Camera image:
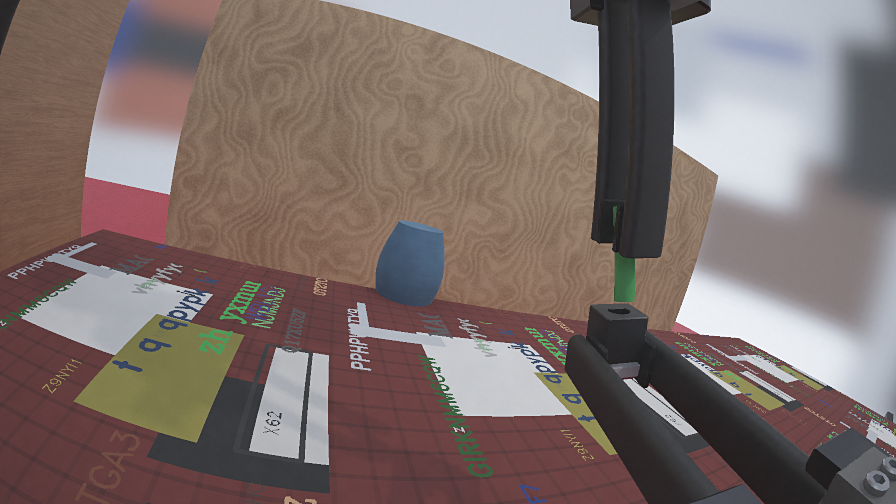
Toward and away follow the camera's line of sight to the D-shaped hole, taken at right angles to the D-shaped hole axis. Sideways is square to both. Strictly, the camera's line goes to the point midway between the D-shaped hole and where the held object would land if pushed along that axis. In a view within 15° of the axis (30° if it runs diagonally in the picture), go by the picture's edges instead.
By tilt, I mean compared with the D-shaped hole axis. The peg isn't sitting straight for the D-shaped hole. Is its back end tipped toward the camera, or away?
Away

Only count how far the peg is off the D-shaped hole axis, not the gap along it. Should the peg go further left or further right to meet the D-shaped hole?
left

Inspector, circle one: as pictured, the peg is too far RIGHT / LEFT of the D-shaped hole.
Right

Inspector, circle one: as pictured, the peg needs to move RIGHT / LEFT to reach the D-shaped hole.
Left

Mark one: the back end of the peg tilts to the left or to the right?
left

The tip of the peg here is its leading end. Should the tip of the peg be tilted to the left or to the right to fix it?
The tip should be tilted to the left.

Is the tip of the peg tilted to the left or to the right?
The tip is tilted to the right.
